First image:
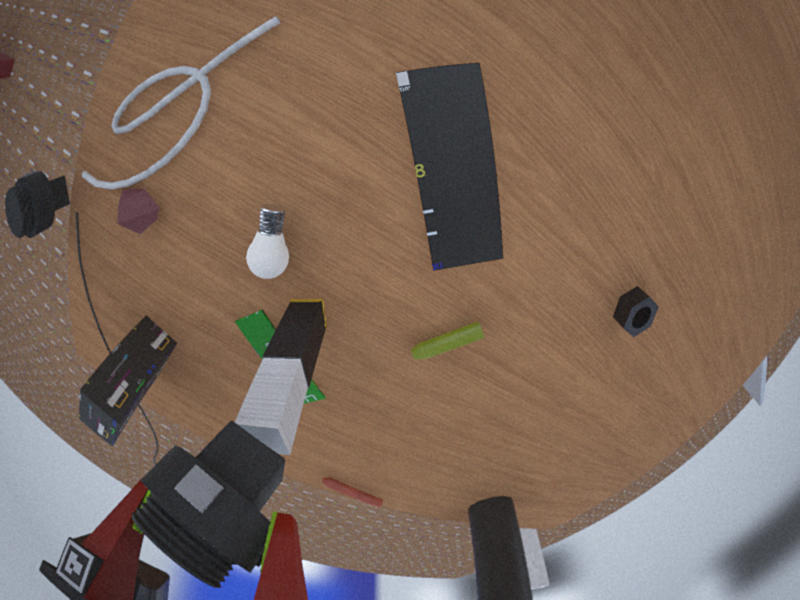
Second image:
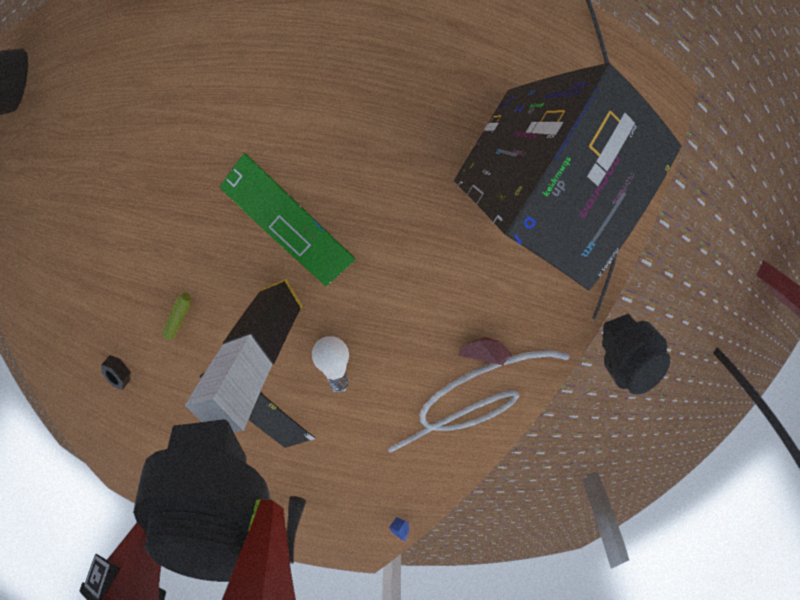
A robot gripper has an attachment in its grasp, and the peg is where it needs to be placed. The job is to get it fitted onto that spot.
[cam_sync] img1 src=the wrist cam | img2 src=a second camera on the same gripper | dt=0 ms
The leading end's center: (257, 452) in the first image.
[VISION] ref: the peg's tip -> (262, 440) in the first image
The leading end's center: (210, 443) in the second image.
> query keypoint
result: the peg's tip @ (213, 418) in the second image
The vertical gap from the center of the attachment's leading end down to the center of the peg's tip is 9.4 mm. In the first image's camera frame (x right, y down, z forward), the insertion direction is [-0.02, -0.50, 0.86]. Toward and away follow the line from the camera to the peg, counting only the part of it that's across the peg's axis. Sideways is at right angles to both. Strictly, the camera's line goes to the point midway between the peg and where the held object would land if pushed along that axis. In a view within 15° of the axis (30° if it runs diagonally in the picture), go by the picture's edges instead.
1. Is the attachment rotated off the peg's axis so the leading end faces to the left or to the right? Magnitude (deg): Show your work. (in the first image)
Leading end at (257, 452)
50 mm back along its center line: (179, 546)
If it were straight, that would be at (224, 571)
The difference has a component of 51.9 px to the left
At about 3.08 px/mm, that's 51.9 / 3.08 = 16.9 mm
Its back end leans asin(16.9 / 50) = 20° that way, so its leading end points to the right
Answer: Right, 20°

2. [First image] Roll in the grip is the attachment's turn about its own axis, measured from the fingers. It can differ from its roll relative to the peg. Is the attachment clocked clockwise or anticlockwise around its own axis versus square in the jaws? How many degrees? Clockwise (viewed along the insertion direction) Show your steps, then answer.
Across its leading end, its midline runs from (232, 433) to (284, 470)
Square in the fingers, that would run from (234, 439) to (283, 465)
So it's rolled about 21° clockwise
Answer: Clockwise, 21°

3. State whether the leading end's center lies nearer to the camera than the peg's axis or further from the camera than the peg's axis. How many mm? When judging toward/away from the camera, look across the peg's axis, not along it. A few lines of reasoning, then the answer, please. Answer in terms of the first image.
The first image: leading end at (257, 452), peg at (262, 440)
The second image: leading end at (210, 443), peg at (213, 418)
Let g be the gap along the axis, d the offset away from the first image's camera, and s the offset to the right in the first image
s ≈ -0.5 mm
In the first image it looks 5.5 mm out along the axis: 0.87 g + 0.5 d = 5.5
In the second image it looks 10.3 mm out along the axis: 0.88 g - 0.41 d + 0.25 s = 10.3
Solving: g = 9.4 mm, d = -5.3 mm
Answer: Nearer, 5.3 mm

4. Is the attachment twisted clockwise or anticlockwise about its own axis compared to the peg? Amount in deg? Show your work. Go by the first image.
Across its leading end, its midline runs from (232, 433) to (284, 470)
Matched to the peg, that would run from (234, 440) to (283, 465)
So it's rolled about 21° clockwise
Answer: Clockwise, 21°

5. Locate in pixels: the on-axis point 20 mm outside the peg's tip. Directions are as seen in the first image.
(250, 480)

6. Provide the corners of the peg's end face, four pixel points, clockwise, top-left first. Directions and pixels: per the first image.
(234, 423), (277, 428), (290, 455), (249, 450)

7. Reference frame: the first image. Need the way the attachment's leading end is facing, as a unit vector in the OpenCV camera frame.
[0.34, -0.43, 0.84]

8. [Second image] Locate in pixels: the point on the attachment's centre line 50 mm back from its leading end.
(204, 554)

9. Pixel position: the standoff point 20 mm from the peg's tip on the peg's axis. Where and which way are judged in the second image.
(195, 456)

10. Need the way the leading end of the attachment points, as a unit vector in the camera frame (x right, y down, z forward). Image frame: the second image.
[-0.34, -0.40, 0.85]

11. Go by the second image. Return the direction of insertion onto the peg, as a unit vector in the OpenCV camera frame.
[0.00, -0.51, 0.86]

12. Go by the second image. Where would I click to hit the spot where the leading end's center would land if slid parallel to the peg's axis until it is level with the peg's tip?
(218, 426)

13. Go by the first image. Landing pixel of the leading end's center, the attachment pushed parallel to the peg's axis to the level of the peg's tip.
(263, 433)

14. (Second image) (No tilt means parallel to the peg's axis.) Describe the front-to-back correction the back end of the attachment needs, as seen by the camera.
Leaning away from the camera

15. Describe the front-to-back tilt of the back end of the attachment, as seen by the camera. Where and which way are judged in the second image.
Leaning toward the camera
